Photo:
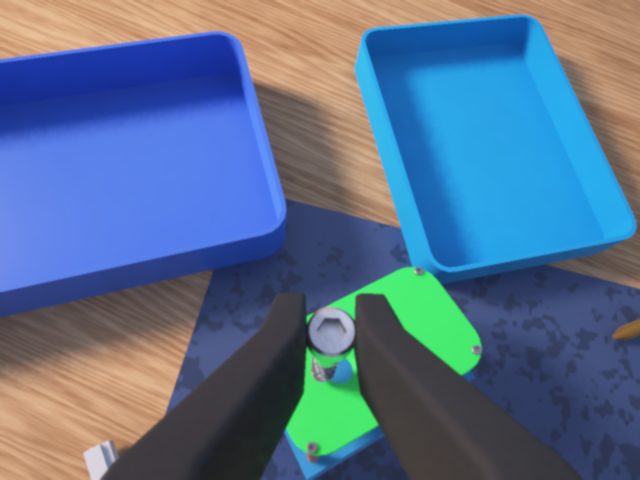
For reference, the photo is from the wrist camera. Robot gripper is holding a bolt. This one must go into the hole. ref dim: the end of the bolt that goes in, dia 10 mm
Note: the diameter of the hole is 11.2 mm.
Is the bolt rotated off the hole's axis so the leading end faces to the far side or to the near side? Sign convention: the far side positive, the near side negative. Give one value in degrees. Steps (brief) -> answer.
Leading end at [322, 370]
50 mm back along its center line: [330, 336]
If it were straight, that would be at [323, 327]
The difference has a component of 8.5 px to the near side
At about 3.07 px/mm, that's 8.5 / 3.07 = 2.8 mm
Its tail end leans asin(2.8 / 50) = 3° that way, so its leading end points to the far side
Final answer: 3

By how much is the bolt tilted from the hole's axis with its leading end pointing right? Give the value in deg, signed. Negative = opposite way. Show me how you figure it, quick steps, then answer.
Leading end at [322, 370]
50 mm back along its center line: [330, 336]
If it were straight, that would be at [323, 327]
The difference has a component of 7.6 px right
At about 3.21 px/mm, that's 7.6 / 3.21 = 2.4 mm
Its tail end leans asin(2.4 / 50) = 3° that way, so its leading end points left
Final answer: -3

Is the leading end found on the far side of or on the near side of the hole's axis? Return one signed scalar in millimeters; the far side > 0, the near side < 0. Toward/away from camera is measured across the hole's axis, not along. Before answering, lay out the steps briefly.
Leading end at [322, 370], hole at [339, 369]
Gap along the axis ≈ 4.5 mm
Pushed straight in, it lands at [322, 373]
Its miss has a component of 5.9 px to the near side
Scale that way ≈ 2.39 px/mm
Offset = 5.9 / 2.39 = 2.5 mm
Final answer: -2.5
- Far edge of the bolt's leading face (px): [323, 358]
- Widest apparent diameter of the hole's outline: 27 px
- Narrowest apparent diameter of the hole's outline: 26 px
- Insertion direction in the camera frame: [0.00, 0.51, 0.86]
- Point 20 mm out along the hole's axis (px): [342, 354]
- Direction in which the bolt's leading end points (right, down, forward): [-0.04, 0.45, 0.89]
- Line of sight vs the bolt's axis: 12°
